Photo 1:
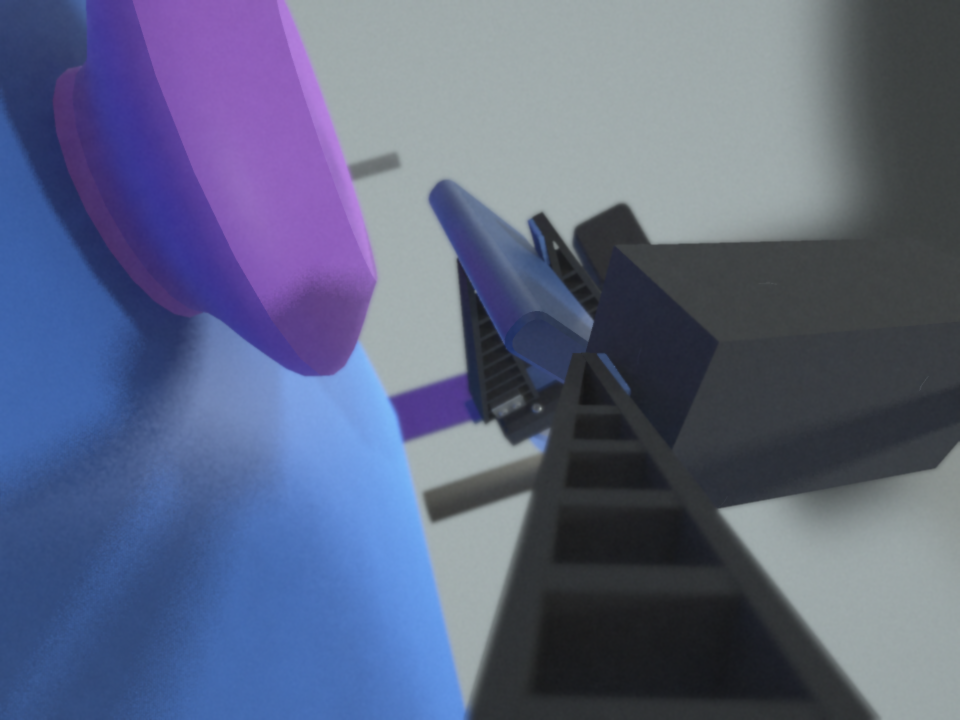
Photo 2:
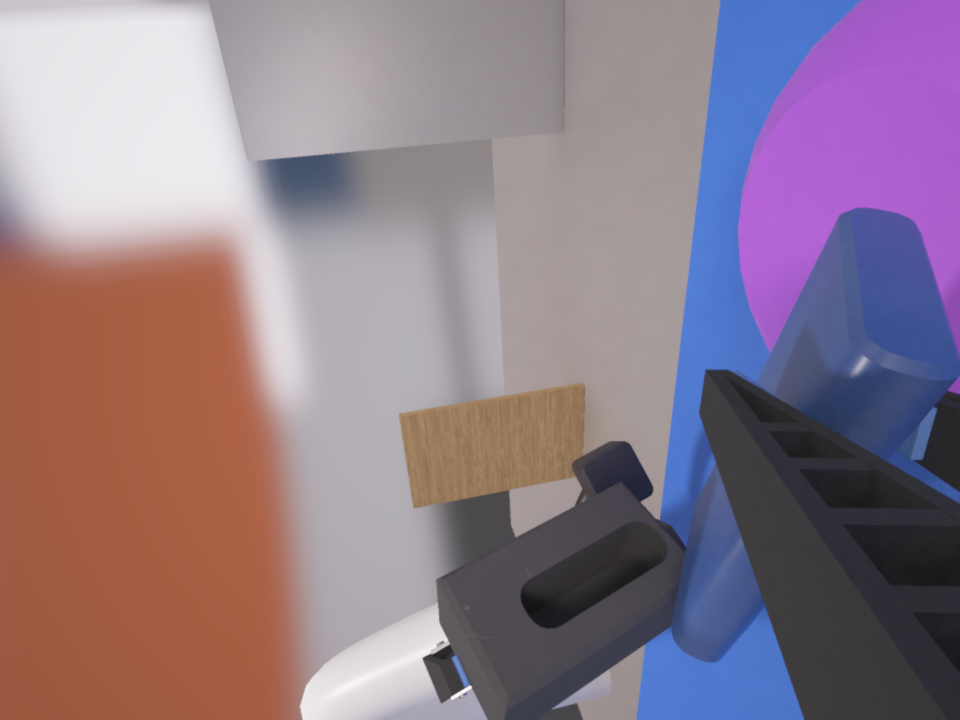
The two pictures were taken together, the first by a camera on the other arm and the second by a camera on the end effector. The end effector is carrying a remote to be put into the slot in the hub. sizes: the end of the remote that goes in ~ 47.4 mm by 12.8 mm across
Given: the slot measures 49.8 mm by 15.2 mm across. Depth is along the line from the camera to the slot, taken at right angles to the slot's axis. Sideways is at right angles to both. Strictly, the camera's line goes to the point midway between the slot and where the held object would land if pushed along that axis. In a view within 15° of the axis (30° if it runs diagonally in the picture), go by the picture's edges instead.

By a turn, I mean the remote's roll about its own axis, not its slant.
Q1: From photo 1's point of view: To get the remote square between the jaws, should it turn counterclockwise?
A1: no
